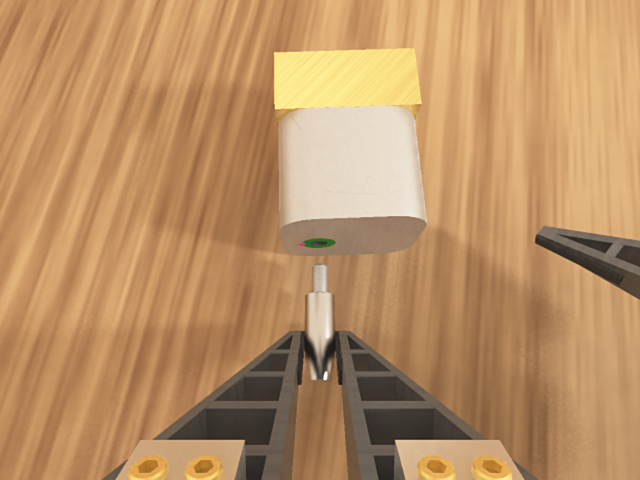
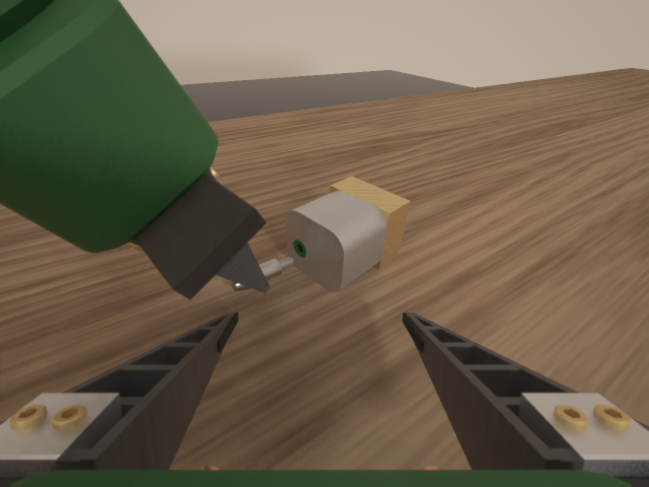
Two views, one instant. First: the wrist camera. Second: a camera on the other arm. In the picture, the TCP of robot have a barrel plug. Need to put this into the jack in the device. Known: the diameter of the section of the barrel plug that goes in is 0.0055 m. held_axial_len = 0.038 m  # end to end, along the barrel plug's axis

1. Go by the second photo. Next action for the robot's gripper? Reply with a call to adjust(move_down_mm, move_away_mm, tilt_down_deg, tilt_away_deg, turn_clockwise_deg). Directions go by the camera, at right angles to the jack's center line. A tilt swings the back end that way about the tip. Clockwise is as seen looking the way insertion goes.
adjust(-3.8, -3.7, 5, 2, 0)
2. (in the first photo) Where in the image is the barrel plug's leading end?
[319, 265]
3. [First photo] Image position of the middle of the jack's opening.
[318, 243]
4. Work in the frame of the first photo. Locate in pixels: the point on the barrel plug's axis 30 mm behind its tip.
[319, 353]
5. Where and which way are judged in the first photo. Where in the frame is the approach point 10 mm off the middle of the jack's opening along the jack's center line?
[319, 271]
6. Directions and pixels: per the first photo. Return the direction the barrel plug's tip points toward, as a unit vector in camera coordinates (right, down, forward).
[0.00, -0.93, 0.37]
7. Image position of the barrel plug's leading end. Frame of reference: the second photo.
[291, 260]
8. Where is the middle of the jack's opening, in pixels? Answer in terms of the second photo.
[299, 248]
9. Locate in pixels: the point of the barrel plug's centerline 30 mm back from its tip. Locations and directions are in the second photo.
[247, 279]
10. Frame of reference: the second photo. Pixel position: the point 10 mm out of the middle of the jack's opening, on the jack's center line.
[286, 255]
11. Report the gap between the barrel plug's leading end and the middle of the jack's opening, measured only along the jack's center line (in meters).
0.0065 m
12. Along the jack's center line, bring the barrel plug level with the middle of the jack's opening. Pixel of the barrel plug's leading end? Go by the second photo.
[300, 255]
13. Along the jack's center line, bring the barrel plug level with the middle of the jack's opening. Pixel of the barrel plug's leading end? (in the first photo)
[319, 247]
